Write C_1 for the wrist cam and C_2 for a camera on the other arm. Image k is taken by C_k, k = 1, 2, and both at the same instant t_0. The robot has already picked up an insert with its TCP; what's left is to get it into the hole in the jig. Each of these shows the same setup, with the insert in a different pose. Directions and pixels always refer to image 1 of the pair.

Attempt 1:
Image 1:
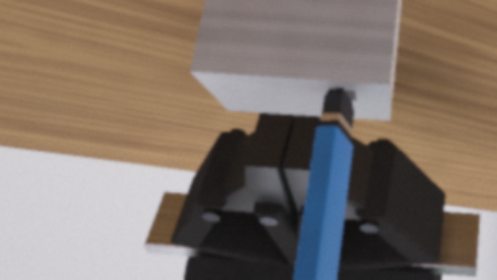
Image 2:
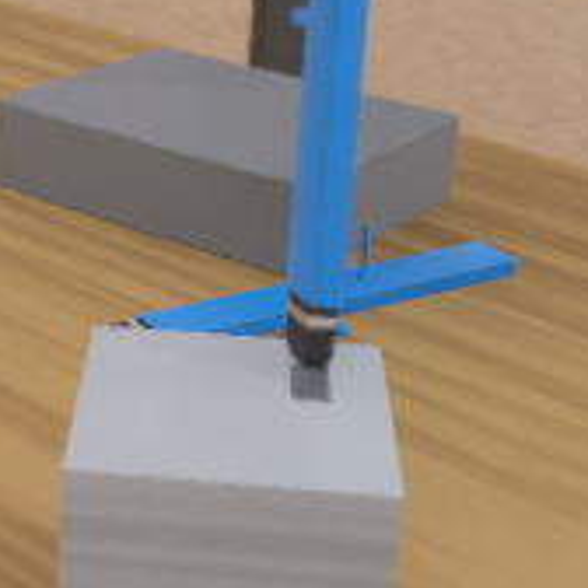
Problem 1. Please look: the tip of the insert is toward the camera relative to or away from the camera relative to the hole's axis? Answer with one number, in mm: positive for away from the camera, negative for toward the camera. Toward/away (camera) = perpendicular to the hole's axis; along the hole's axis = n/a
-4
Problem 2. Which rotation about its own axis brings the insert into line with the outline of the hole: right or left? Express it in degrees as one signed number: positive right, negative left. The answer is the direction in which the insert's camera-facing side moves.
+14.6
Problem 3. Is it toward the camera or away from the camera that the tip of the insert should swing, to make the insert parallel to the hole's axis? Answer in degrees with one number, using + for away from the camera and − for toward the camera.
-10.2
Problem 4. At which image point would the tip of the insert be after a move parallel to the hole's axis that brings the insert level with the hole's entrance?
[341, 90]

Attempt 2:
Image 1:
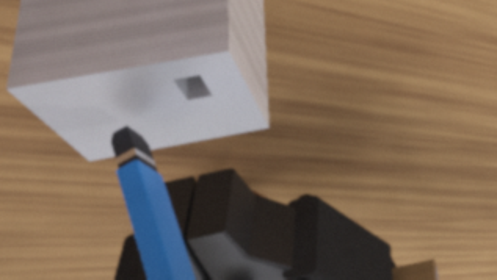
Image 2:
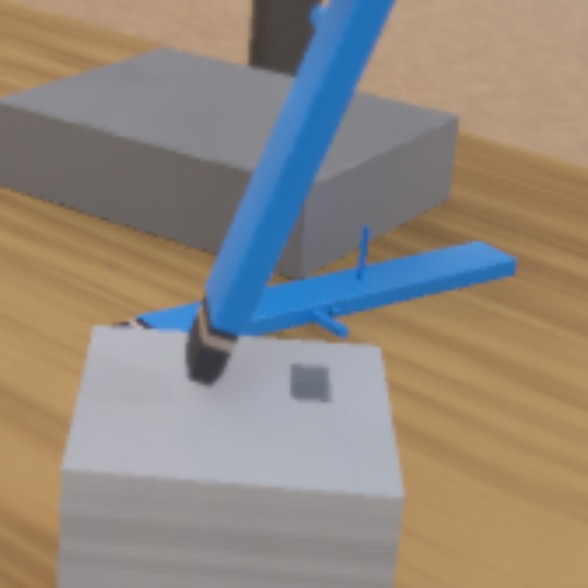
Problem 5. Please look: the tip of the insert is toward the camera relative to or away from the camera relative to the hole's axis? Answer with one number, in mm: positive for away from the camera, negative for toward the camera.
+9
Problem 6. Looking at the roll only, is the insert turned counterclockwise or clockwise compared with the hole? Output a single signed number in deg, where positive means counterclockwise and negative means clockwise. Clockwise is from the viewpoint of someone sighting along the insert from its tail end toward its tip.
+6.4
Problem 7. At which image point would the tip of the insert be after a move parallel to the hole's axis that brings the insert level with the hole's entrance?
[128, 115]
